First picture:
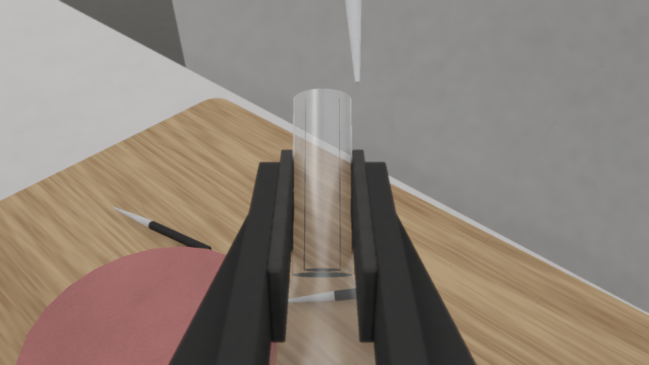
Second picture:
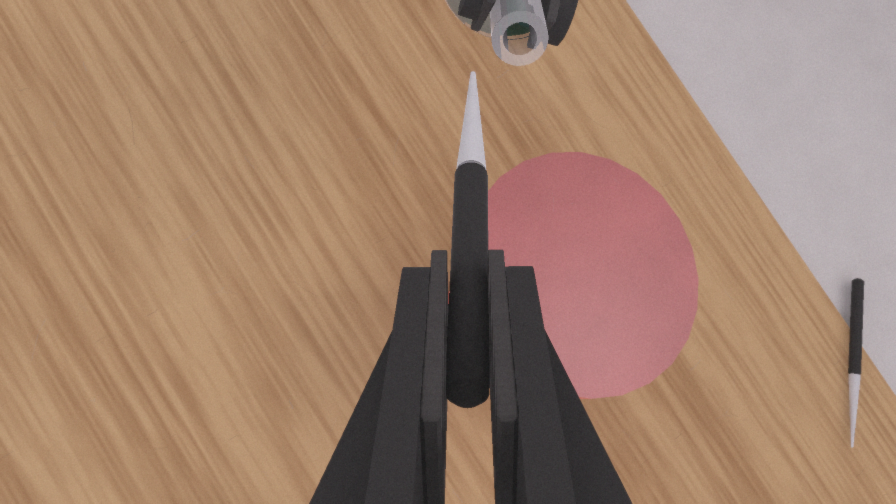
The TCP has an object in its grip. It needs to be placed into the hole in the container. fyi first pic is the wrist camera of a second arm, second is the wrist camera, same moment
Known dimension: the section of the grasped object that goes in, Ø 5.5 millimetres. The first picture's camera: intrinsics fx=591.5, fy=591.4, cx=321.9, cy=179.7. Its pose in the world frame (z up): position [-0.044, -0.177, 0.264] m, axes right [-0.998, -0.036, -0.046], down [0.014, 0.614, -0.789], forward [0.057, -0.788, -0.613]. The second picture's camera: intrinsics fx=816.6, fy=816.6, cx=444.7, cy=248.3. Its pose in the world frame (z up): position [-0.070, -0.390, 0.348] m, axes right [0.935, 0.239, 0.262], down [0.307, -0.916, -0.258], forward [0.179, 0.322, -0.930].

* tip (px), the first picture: [357, 82]
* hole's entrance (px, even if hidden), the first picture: [322, 99]
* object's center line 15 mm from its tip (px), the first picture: [354, 27]
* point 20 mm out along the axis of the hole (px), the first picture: [322, 15]
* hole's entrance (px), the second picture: [519, 38]
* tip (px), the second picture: [473, 73]
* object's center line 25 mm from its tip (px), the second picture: [471, 138]
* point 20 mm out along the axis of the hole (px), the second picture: [524, 74]
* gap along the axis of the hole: 7.4 mm
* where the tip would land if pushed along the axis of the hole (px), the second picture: [473, 60]
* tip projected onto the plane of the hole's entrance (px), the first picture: [358, 112]
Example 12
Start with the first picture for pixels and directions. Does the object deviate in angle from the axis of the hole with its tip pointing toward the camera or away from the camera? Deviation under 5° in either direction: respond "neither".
toward
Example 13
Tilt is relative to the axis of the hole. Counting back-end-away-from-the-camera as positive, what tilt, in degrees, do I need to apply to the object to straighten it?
-6 degrees
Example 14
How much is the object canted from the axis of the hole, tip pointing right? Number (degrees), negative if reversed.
+2
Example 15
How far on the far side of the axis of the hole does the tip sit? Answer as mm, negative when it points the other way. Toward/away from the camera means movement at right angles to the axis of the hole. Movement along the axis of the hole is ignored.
+8.1
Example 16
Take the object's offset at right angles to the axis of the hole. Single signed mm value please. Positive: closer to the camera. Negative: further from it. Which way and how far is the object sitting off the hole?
-8.1
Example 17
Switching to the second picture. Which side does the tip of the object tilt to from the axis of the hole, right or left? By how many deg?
1° right
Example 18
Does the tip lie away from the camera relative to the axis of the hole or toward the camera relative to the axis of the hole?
away
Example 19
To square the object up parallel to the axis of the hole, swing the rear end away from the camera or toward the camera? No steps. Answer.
toward
